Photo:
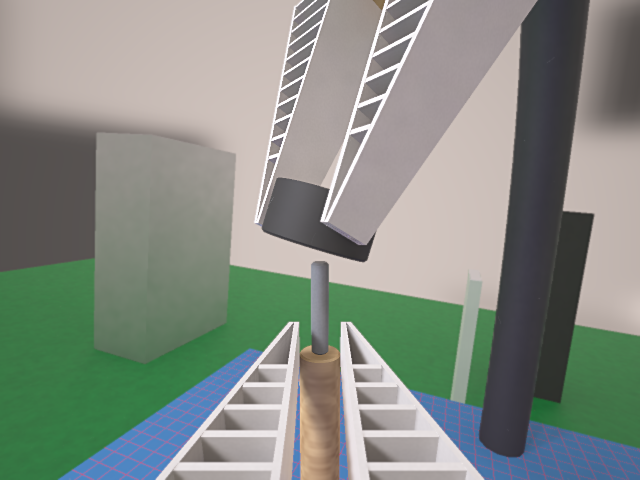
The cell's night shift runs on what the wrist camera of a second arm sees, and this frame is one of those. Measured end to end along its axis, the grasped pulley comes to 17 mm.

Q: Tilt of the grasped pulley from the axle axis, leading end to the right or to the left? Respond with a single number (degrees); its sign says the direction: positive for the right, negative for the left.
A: -17
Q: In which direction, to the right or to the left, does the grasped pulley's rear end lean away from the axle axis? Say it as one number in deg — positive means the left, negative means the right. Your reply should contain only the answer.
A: -17
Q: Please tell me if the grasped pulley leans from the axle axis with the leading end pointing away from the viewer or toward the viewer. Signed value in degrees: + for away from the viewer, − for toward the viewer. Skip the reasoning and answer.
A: -6
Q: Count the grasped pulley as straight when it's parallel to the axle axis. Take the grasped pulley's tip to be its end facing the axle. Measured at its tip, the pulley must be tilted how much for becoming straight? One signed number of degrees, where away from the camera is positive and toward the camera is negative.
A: +6°
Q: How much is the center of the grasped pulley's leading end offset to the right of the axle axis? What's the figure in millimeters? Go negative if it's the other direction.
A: -2
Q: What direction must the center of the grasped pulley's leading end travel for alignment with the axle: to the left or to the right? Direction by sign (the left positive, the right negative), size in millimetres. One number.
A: -2
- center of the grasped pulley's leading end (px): [313, 246]
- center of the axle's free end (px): [320, 262]
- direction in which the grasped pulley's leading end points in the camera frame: [-0.29, 0.96, 0.02]
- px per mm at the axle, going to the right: 3.1
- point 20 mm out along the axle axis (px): [320, 199]
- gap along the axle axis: 5 mm
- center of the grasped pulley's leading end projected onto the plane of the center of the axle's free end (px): [313, 263]
